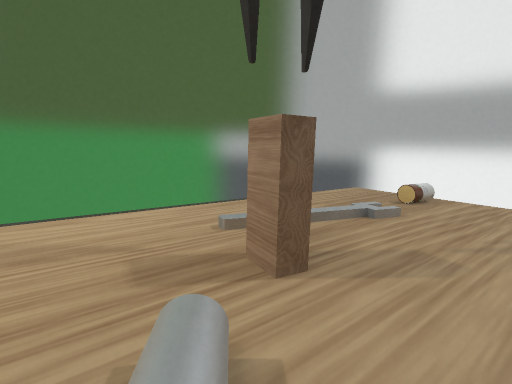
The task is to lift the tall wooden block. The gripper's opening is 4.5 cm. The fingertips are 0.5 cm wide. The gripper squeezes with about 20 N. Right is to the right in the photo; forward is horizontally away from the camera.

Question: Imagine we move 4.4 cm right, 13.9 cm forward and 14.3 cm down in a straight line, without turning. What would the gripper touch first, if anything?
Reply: Nothing
